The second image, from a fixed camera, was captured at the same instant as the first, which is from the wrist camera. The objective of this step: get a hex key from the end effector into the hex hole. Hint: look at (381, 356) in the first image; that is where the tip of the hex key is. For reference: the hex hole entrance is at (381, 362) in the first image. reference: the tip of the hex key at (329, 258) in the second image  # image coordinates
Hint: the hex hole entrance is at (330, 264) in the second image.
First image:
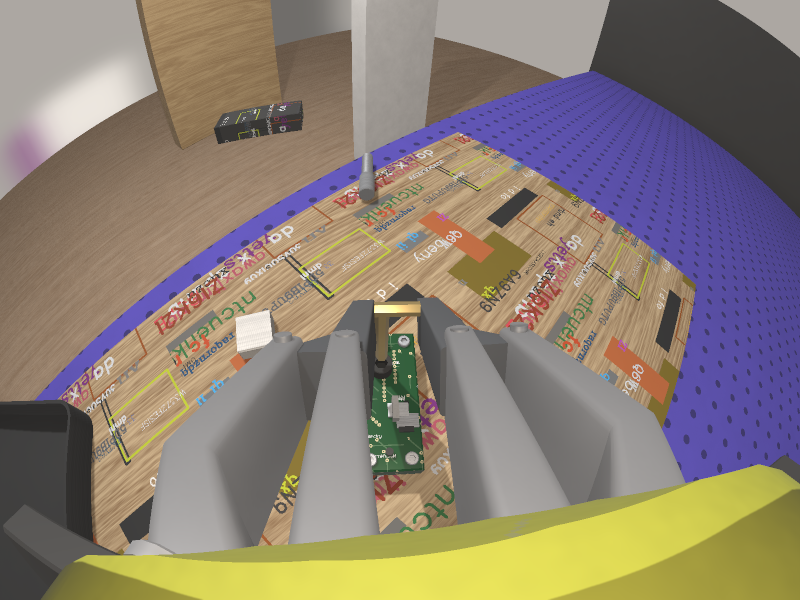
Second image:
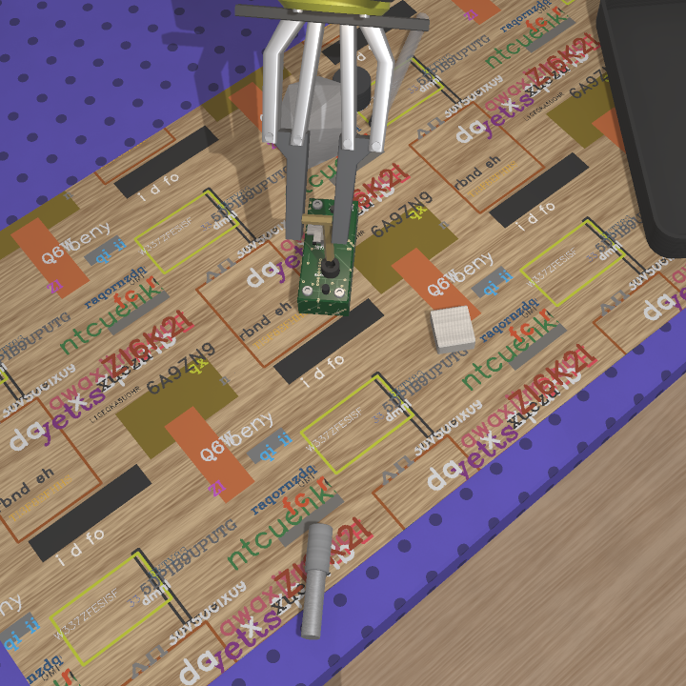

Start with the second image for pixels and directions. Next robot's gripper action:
It's lined up and straight, so slide it straight in.

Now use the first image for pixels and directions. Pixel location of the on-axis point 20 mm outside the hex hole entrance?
(381, 342)

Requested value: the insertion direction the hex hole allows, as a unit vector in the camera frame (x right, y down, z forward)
[-0.05, 0.57, 0.82]

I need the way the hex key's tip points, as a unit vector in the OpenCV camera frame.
[-0.05, 0.57, 0.82]

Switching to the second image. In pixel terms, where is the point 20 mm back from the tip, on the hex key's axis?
(328, 239)

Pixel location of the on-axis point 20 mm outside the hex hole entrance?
(328, 245)

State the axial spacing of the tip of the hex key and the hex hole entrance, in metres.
0.0067

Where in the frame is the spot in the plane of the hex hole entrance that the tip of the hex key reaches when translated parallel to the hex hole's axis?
(330, 264)

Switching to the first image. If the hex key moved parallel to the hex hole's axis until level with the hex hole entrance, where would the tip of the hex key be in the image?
(381, 362)
